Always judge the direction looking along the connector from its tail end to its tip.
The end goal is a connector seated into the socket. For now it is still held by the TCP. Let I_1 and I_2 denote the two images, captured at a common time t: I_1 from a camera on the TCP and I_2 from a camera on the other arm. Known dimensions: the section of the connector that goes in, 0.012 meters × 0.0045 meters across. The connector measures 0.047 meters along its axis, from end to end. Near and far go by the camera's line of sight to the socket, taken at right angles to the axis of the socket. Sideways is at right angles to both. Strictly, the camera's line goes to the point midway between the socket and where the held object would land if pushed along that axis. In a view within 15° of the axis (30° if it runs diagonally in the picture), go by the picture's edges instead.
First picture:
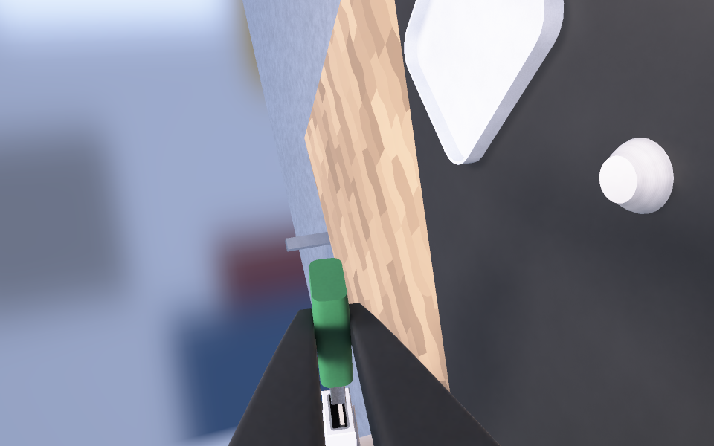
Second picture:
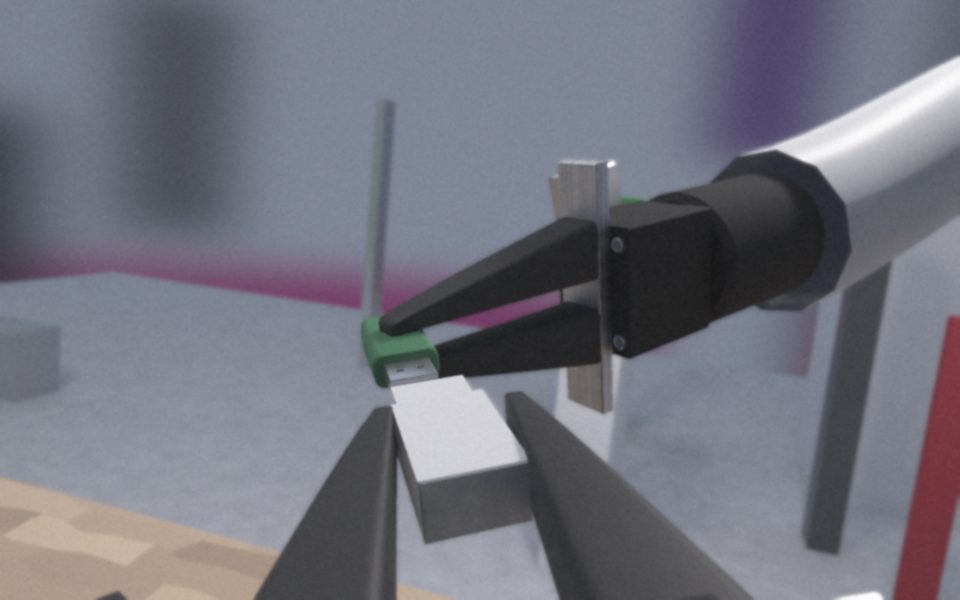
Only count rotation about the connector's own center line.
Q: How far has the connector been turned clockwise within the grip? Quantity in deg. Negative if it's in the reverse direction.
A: 0
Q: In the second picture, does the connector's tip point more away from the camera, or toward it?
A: Toward
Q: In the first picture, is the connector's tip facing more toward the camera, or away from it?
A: Away
